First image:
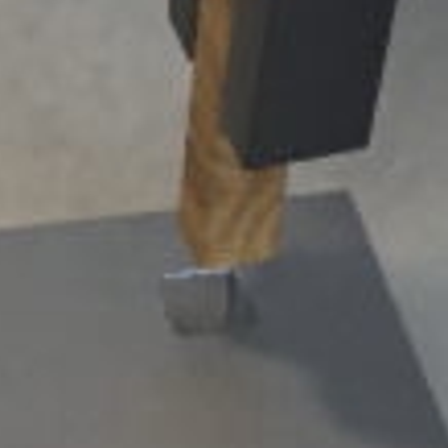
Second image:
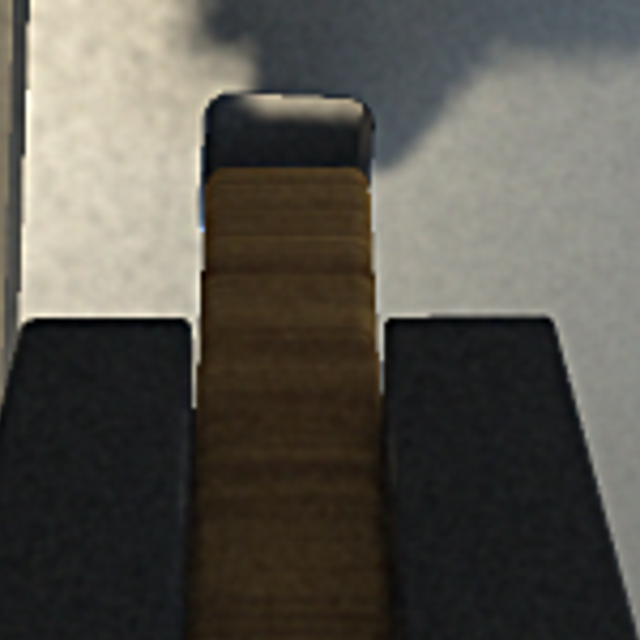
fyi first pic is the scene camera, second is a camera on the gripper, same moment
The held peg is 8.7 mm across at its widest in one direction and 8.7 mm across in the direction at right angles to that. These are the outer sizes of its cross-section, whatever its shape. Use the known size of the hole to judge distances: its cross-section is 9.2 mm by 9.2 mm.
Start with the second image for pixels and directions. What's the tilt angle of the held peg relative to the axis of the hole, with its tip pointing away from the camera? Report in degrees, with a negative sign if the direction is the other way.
-3

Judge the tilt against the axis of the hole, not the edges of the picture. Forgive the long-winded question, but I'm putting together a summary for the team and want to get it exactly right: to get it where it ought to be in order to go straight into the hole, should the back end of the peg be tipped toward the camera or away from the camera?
Toward

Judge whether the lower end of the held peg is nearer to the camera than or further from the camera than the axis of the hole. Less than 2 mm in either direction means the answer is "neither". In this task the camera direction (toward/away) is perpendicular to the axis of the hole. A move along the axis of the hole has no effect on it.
neither

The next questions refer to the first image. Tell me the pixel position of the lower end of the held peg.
[226, 236]

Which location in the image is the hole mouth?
[206, 302]

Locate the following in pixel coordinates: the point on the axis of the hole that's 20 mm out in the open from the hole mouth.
[232, 159]

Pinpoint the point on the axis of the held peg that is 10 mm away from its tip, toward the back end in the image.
[235, 164]

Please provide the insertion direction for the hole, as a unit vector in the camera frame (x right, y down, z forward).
[0.01, 0.62, 0.78]

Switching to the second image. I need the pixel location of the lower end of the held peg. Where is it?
[287, 238]

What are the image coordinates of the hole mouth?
[285, 171]

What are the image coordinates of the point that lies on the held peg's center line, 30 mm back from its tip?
[289, 608]

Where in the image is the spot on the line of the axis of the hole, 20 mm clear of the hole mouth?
[286, 361]

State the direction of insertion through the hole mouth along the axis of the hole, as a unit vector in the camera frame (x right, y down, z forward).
[-0.01, -0.34, 0.94]

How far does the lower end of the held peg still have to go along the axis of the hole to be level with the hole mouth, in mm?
9.3 mm

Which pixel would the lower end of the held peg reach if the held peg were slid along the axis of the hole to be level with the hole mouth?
[287, 156]

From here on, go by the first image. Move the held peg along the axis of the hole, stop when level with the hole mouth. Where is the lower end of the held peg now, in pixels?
[214, 301]

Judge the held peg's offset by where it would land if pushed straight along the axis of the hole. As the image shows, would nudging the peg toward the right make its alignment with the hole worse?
Yes

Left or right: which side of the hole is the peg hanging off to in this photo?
right
